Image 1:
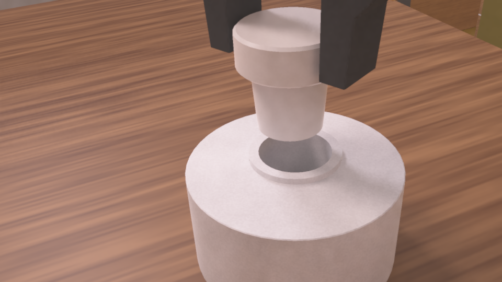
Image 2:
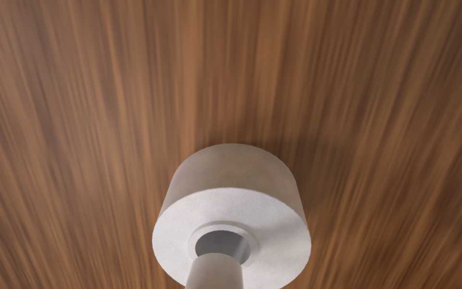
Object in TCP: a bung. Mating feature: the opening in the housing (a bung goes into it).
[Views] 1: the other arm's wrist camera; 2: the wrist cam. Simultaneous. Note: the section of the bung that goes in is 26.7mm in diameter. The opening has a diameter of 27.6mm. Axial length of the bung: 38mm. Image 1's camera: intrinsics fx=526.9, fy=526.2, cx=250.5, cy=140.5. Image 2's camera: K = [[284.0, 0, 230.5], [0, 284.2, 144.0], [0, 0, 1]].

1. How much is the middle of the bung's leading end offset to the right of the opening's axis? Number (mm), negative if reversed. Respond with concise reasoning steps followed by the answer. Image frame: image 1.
Leading end at (290, 123), opening at (295, 150)
Gap along the axis ≈ 11.0 mm
Pushed straight in, it lands at (290, 148)
Its miss has a component of 4.5 px to the left
Scale that way ≈ 2.66 px/mm
Offset = 4.5 / 2.66 = 1.7 mm
=> -1.7
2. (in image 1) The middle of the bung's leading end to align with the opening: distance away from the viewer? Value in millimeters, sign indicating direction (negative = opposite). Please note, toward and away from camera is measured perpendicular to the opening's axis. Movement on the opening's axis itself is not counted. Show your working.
Image 1: leading end at (290, 123), opening at (295, 150)
Image 2: leading end at (216, 270), opening at (222, 250)
Let g be the gap along the axis, d the offset away from image 1's camera, and s the offset to the right in image 1
s ≈ -1.7 mm
In image 1 it looks 10.0 mm out along the axis: 0.82 g + 0.57 d = 10.0
In image 2 it looks -2.3 mm across the axis (right is positive): -0.89 d + 0.45 s = -2.3
Solving: g = 11.0 mm, d = 1.7 mm
=> -1.7
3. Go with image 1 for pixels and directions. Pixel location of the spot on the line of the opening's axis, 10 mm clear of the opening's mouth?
(294, 128)
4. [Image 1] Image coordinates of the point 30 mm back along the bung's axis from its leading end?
(289, 47)
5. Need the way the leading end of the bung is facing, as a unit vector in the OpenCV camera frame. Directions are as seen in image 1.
[0.05, 0.83, 0.55]
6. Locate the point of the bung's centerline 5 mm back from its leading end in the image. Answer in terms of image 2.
(215, 280)
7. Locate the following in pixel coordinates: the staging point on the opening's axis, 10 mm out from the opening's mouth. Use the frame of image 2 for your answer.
(221, 267)
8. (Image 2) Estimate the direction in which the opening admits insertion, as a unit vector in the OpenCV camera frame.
[0.04, -0.49, 0.87]
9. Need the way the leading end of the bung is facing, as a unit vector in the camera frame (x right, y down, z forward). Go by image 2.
[0.04, -0.49, 0.87]
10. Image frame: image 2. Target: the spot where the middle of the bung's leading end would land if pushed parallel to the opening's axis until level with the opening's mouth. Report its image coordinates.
(218, 251)
